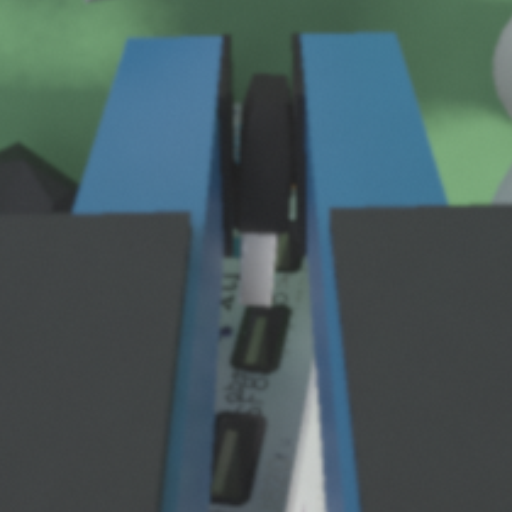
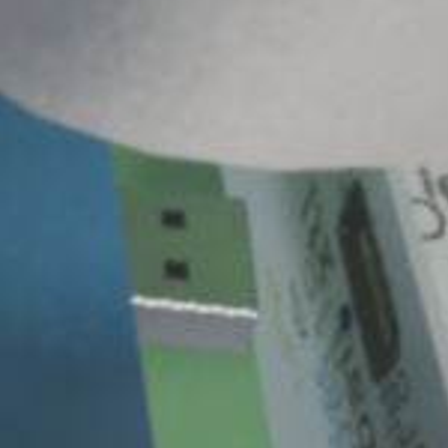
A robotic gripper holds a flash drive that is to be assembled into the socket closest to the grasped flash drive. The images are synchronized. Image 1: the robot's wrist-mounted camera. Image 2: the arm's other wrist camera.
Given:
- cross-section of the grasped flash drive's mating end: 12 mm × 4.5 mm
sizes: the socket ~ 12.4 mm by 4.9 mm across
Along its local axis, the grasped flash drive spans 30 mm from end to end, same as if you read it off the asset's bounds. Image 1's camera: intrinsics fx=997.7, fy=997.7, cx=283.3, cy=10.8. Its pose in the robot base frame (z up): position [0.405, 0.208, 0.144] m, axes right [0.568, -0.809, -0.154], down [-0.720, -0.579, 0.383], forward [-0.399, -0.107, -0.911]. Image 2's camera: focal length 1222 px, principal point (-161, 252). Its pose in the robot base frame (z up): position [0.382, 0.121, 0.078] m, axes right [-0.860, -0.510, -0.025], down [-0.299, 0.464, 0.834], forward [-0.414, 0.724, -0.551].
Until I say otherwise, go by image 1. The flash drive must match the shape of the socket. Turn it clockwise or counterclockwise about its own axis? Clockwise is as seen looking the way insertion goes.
Clockwise

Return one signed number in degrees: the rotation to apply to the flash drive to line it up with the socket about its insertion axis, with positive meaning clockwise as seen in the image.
10

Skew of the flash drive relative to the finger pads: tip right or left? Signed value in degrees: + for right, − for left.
-5

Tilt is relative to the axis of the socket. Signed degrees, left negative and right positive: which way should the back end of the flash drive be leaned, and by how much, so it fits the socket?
-6°

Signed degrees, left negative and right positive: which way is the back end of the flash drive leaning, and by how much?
+6°

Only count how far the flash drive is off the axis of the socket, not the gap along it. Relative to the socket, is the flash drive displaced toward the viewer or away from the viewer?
Away from the viewer

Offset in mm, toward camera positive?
-2 mm

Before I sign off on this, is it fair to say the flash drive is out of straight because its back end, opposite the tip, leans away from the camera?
Yes

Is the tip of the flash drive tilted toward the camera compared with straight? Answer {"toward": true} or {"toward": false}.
{"toward": true}

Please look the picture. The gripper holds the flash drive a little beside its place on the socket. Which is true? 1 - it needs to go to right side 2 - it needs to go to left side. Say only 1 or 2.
1

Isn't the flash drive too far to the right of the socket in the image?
No
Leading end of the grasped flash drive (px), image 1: (255, 282)
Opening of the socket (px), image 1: (261, 335)
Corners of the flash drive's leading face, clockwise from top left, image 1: (240, 260), (270, 261), (271, 307), (238, 305)
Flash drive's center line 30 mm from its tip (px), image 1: (270, 89)
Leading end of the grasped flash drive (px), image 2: (245, 273)
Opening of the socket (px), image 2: (366, 280)
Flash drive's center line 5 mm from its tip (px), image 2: (178, 265)
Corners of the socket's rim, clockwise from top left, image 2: (357, 191), (395, 337), (376, 371), (341, 229)
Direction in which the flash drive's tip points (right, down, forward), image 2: [0.99, 0.11, -0.09]
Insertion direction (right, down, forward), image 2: [1.00, -0.03, -0.09]
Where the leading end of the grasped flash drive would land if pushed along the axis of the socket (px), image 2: (358, 270)
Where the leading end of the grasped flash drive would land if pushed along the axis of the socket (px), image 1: (256, 328)

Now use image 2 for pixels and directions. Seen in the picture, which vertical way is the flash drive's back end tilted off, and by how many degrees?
Up, 8°
